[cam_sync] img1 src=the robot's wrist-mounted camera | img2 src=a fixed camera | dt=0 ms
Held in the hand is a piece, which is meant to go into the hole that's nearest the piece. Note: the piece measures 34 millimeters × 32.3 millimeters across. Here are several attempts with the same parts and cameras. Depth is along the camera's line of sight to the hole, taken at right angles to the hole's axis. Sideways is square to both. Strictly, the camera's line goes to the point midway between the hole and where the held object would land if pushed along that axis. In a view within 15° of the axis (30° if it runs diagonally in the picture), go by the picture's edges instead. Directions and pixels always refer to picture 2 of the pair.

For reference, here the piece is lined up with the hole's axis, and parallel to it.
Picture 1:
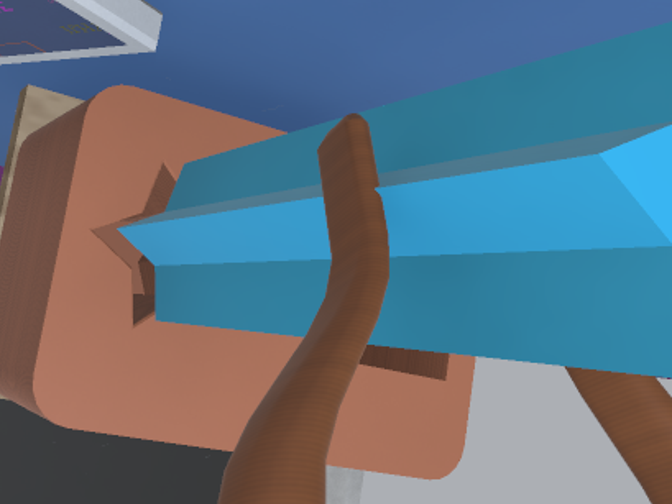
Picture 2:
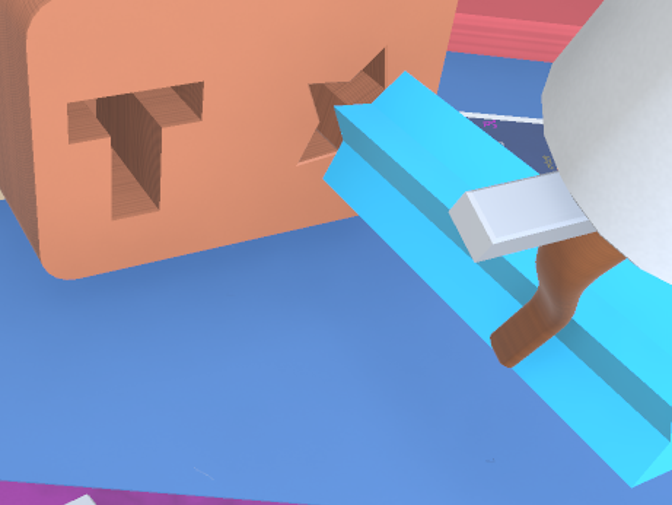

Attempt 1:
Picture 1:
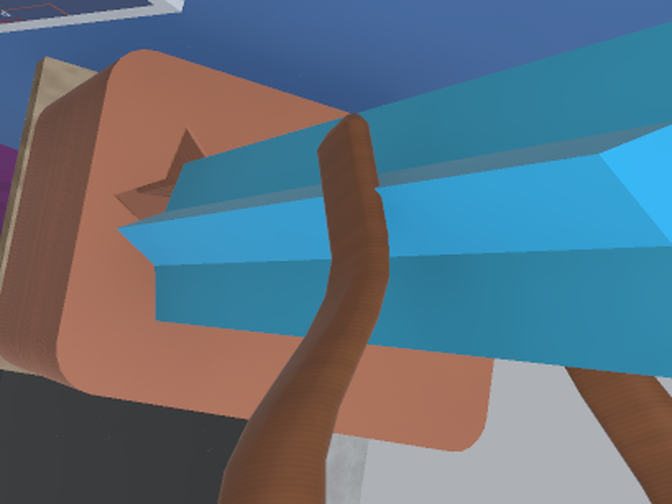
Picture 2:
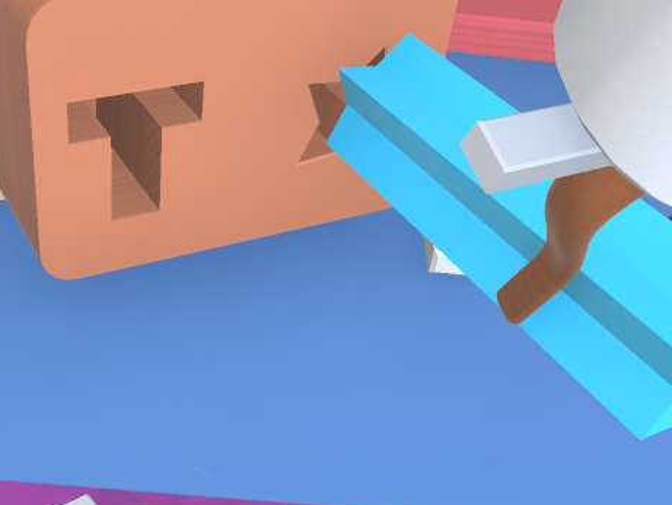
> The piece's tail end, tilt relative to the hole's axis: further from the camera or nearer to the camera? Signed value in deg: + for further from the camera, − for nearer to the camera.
0.1

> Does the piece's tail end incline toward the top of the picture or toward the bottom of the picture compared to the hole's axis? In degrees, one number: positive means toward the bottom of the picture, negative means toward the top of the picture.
0.0

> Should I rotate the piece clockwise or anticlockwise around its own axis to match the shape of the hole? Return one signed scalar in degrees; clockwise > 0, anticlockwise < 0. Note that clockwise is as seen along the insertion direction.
0.0

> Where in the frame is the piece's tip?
[379, 98]

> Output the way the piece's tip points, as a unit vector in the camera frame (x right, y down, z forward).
[-0.42, -0.62, 0.67]

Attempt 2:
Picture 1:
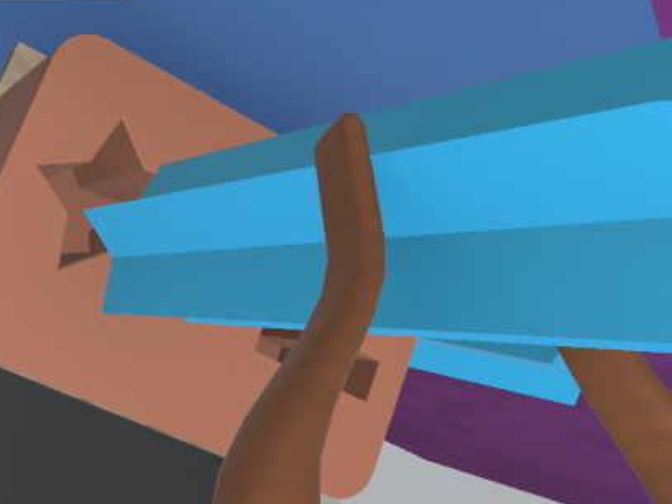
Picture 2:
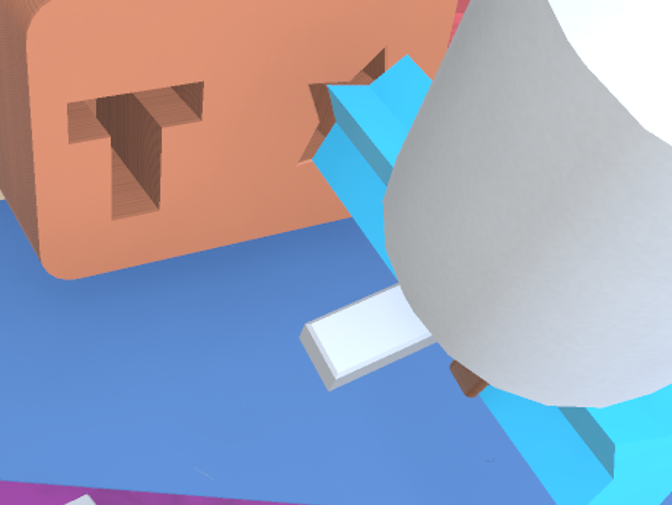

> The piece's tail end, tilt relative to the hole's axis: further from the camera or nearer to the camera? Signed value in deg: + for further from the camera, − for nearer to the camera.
-2.1

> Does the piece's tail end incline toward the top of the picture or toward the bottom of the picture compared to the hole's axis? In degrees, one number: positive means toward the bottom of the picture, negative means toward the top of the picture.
6.4

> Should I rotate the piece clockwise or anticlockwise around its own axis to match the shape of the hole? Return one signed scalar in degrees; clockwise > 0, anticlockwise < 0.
-1.4

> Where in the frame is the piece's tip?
[371, 118]

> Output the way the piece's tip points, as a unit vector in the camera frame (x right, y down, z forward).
[-0.32, -0.68, 0.66]

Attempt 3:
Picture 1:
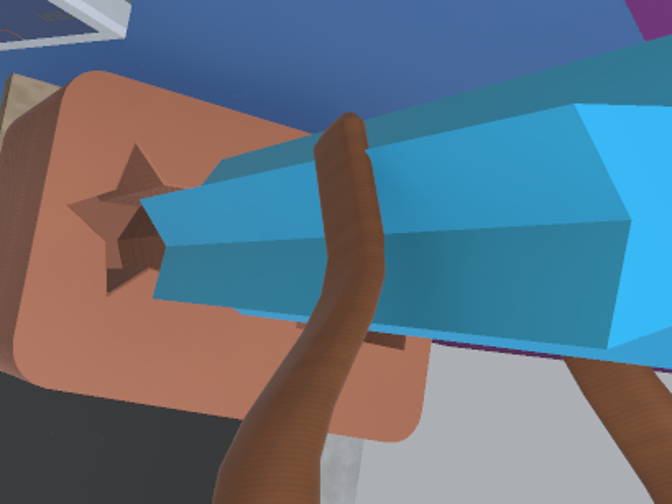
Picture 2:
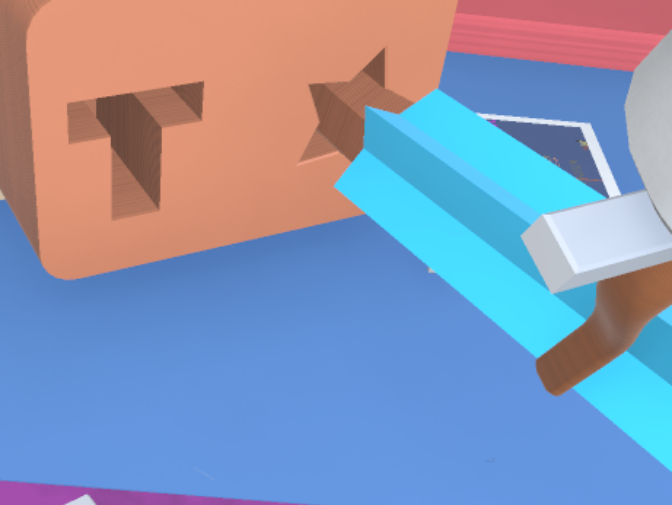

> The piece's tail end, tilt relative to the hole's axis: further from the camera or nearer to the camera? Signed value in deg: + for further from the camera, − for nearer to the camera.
1.3

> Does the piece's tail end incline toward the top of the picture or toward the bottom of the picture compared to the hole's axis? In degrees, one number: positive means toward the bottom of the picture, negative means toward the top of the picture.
-3.2

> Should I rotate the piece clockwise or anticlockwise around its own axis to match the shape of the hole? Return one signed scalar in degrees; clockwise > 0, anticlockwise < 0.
-16.6

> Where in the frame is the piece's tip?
[393, 151]

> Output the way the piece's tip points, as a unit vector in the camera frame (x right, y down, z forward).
[-0.47, -0.58, 0.66]

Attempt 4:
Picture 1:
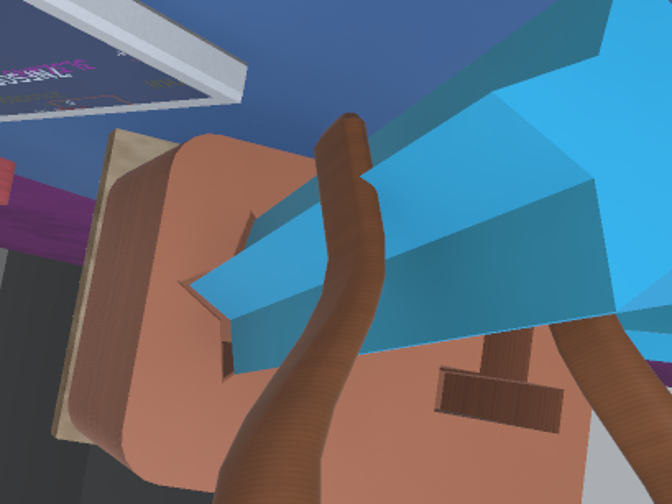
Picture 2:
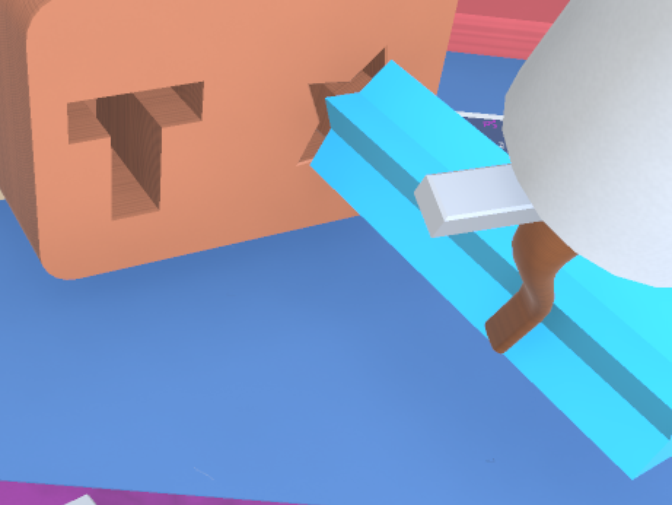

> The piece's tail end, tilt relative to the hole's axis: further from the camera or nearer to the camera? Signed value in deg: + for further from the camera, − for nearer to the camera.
9.5

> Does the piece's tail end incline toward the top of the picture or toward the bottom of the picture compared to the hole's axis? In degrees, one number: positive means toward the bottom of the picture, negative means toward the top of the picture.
0.3

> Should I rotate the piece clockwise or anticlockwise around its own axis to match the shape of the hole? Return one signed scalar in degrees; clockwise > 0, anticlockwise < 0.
0.0

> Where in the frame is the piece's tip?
[360, 120]

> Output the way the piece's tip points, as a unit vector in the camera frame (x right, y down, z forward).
[-0.52, -0.66, 0.54]

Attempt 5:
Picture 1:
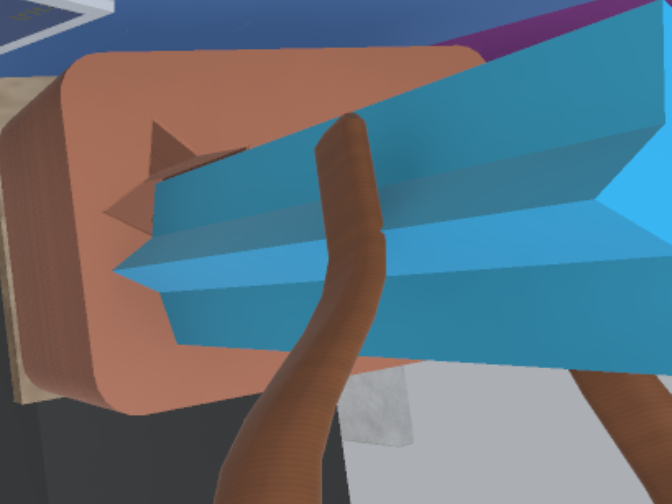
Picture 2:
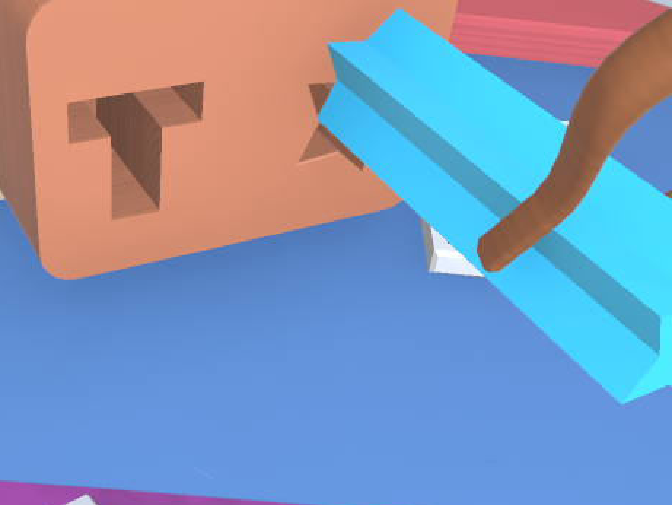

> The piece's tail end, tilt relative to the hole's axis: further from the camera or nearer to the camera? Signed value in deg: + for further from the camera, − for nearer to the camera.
-0.3

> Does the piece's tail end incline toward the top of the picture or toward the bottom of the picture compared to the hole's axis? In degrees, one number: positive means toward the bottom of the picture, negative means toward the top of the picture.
0.2

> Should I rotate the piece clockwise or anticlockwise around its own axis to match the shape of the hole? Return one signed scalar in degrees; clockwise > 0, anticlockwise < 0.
0.5

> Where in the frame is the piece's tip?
[369, 73]

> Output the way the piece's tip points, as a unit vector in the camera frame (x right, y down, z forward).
[-0.42, -0.62, 0.67]
